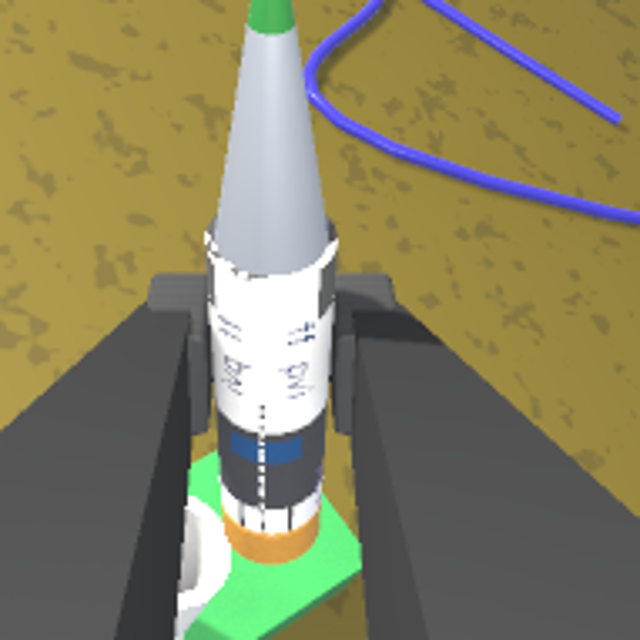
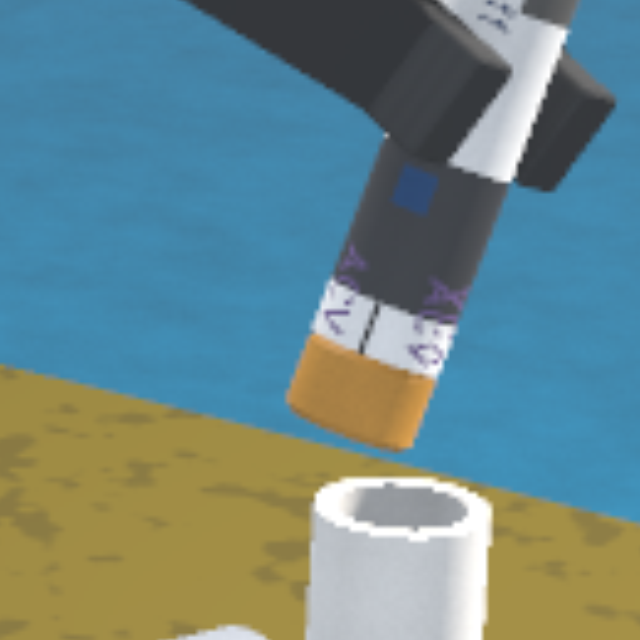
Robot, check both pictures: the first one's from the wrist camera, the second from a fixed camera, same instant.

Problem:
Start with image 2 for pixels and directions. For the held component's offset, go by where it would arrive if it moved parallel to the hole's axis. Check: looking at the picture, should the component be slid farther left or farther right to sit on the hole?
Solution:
Farther right
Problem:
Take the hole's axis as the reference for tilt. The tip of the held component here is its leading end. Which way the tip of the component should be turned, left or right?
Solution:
It should be turned to the right.
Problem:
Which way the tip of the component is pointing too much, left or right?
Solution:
It points too much to the left.
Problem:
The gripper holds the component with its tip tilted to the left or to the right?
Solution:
The tip is tilted to the left.
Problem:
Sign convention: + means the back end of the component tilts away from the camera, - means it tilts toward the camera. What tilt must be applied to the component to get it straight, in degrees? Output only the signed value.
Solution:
-12
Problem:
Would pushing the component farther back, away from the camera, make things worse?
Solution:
No
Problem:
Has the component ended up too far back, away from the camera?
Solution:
No
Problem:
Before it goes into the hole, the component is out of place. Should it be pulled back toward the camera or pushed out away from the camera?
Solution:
Pushed out
